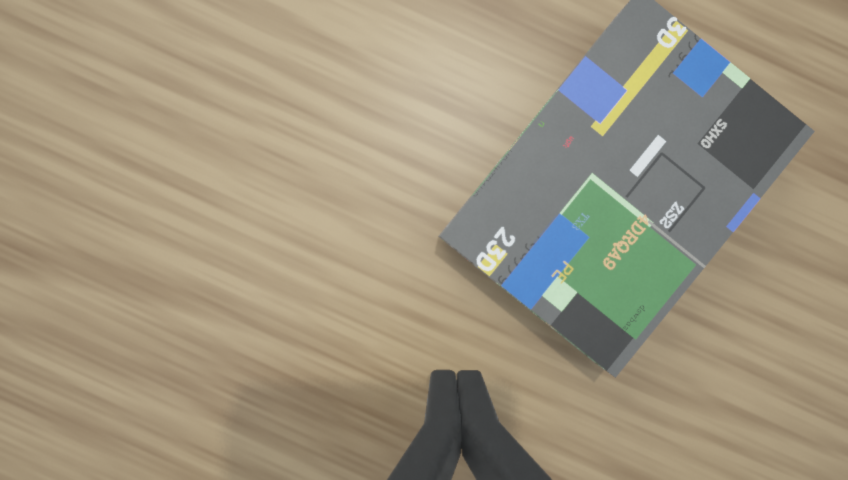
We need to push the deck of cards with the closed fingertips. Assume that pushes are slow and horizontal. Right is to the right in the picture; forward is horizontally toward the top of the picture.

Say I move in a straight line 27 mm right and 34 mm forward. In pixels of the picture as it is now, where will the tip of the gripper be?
(549, 269)

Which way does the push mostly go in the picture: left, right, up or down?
up

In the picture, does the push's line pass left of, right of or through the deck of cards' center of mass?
Through it

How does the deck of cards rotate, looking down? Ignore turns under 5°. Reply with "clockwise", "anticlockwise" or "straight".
straight

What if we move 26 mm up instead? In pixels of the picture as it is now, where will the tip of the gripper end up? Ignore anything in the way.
(463, 421)
